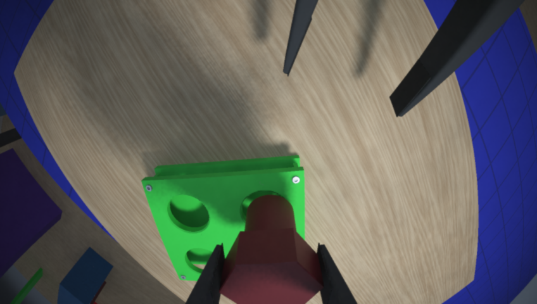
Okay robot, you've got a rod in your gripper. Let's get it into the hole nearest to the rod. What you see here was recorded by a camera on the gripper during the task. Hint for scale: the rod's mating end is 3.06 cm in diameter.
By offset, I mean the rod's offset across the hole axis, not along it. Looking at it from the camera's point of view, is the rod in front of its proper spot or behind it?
front
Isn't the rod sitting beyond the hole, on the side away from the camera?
No
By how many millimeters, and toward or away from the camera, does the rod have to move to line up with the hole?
2 mm away from the camera.
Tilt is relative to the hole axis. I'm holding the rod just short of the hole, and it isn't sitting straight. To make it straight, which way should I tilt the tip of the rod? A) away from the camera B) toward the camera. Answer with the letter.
A
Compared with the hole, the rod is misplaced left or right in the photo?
Right
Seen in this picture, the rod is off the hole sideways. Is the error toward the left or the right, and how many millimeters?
Toward the right, 4 mm
